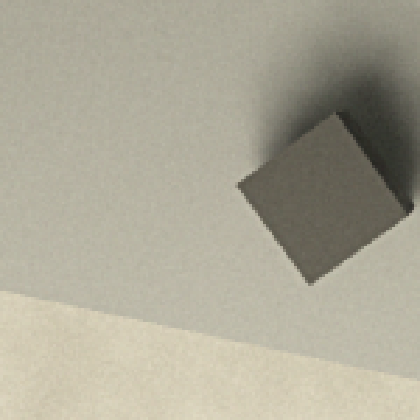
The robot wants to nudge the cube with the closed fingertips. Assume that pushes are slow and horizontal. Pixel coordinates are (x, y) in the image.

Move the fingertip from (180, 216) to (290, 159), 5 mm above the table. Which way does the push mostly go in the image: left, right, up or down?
right

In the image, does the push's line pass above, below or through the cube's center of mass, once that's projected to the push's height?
Above it

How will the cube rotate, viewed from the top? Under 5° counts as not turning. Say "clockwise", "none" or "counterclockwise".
clockwise
